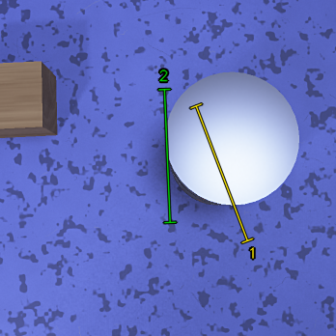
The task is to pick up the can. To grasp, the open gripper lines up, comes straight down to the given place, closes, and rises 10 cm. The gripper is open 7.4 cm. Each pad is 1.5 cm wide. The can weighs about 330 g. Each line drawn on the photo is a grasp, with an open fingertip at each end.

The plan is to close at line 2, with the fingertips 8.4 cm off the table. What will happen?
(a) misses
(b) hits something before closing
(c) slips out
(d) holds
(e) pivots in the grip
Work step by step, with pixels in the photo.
Open fingertips: [164, 89] and [170, 222]
Way in: clear.
The fingers overlap it by 3.8 cm from their tips.
They meet a corner or a slope.
That's too steep for friction to hold.
Answer: c
